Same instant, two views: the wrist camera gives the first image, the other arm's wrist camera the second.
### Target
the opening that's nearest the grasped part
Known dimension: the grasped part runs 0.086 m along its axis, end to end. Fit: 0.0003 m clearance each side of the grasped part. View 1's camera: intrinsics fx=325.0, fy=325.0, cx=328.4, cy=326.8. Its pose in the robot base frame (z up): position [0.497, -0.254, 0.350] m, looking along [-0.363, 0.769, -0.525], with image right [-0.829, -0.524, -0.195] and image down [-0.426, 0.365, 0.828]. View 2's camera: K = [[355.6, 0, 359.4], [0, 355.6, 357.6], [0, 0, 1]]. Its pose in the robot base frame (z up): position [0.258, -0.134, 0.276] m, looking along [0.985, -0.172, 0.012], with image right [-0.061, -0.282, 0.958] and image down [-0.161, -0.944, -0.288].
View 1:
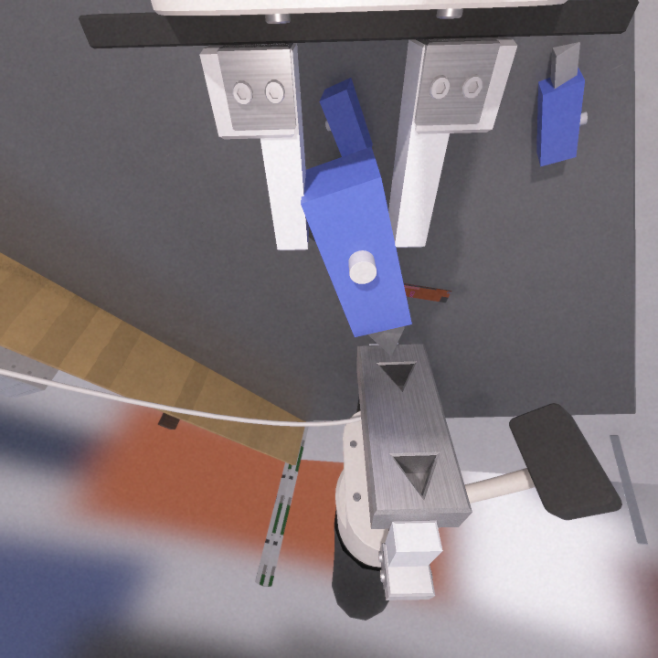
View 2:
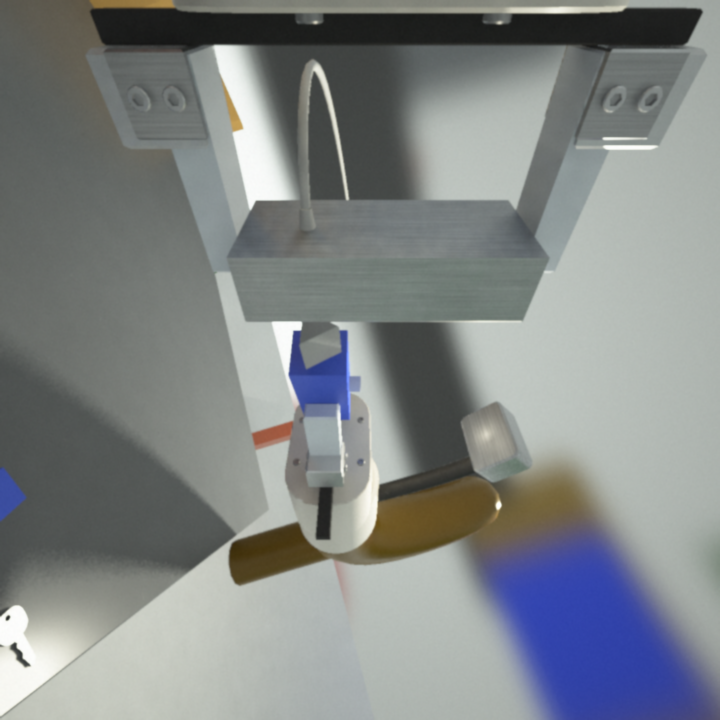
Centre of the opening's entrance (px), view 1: (398, 371)
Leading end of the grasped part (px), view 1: (388, 340)
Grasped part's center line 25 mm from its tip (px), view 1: (377, 305)
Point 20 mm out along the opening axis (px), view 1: (402, 347)
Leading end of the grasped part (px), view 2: (313, 325)
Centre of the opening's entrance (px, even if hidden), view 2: (314, 291)
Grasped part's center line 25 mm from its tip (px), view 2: (319, 354)
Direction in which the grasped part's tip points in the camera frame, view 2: [0.00, -0.48, -0.88]
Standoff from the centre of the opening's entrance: 22.3 mm
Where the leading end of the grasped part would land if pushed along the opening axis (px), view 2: (308, 280)
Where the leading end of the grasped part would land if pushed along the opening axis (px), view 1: (384, 367)
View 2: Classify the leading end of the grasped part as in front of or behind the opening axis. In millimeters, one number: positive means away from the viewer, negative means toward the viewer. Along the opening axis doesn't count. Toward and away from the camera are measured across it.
7.4
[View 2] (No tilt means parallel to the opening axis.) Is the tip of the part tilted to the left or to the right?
The tip is tilted to the left.
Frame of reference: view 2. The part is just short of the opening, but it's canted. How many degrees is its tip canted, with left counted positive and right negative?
+2.3°
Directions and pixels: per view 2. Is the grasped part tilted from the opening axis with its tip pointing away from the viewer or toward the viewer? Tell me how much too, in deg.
15.6° toward
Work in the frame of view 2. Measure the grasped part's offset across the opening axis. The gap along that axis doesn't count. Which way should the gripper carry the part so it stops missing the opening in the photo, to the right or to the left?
It should carry it to the right.
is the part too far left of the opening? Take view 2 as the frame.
yes
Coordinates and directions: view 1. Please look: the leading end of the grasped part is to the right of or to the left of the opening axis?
Left
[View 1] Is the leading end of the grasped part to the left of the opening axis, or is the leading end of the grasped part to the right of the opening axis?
Left
